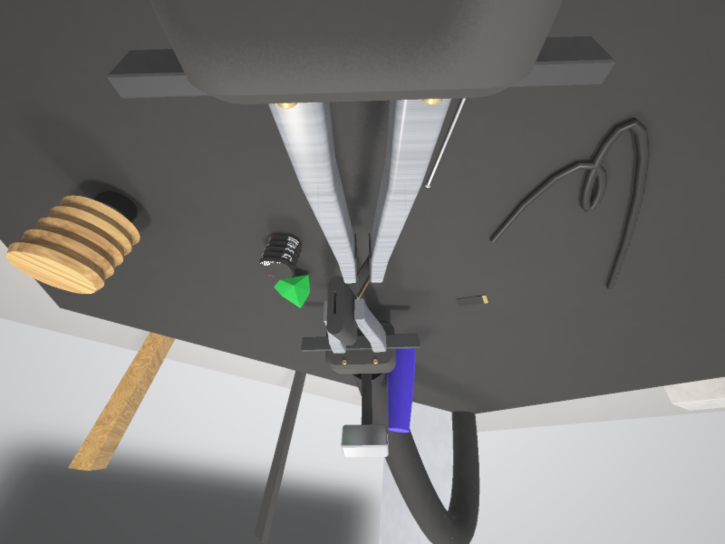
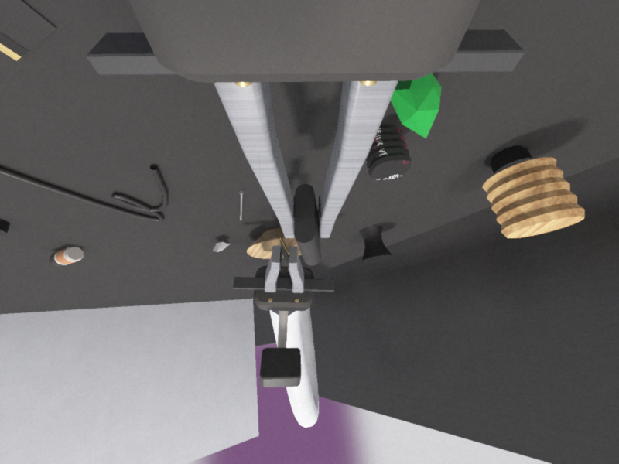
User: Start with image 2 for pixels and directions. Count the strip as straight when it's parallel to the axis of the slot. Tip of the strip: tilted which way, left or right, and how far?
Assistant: 11° to the right
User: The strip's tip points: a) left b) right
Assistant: b
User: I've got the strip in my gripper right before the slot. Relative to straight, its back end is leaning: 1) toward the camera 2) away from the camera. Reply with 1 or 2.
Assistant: 2
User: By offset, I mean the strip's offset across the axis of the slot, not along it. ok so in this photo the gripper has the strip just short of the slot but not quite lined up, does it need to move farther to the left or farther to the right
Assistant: farther to the right
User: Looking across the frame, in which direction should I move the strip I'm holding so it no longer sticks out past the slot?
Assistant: To the right.
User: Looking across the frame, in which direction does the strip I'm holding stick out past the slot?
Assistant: To the left.
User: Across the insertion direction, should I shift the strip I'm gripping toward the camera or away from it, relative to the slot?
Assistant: I should shift it toward the camera.
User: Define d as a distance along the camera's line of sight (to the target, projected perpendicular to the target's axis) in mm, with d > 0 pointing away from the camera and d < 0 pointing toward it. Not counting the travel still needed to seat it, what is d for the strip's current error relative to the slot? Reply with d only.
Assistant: 9.5
